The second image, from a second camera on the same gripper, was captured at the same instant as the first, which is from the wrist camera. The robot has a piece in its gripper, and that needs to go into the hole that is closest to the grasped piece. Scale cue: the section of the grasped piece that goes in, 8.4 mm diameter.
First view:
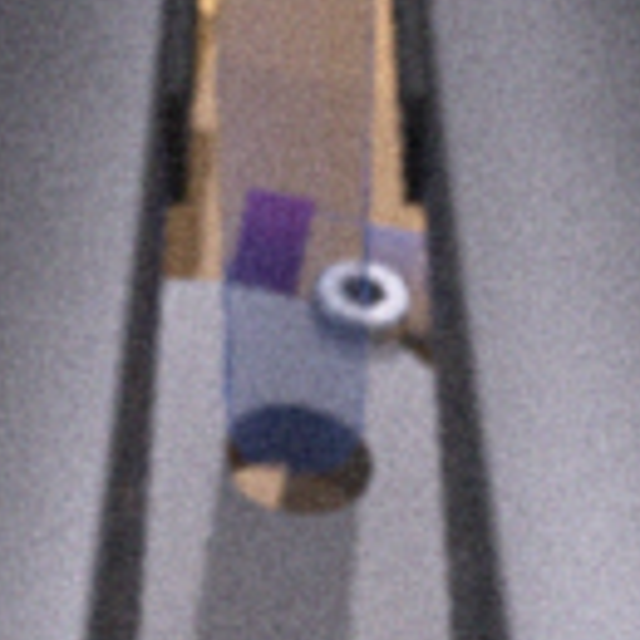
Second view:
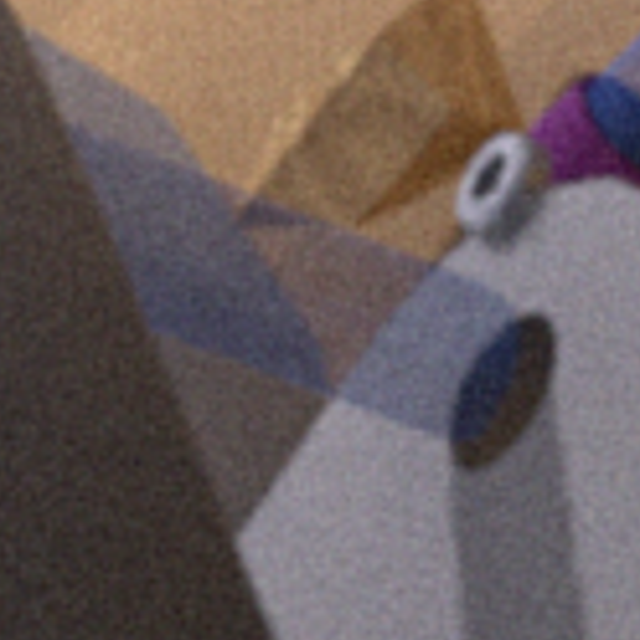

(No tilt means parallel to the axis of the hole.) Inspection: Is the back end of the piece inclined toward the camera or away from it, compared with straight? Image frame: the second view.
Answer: The back end is inclined 1.7° away from the camera.

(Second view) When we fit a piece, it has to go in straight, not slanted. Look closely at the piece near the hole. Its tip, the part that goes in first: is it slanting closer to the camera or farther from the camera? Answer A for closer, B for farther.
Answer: A

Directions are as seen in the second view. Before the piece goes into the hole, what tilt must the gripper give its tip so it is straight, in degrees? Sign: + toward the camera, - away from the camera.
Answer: -1.7°

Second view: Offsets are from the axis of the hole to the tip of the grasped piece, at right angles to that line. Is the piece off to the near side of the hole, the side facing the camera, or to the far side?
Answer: far

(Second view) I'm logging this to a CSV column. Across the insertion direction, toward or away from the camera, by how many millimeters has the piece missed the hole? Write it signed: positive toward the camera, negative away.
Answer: -2

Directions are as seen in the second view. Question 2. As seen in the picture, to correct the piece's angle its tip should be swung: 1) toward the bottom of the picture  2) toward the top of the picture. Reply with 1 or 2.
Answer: 1

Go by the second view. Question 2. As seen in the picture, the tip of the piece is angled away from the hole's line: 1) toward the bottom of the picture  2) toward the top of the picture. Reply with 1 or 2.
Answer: 2
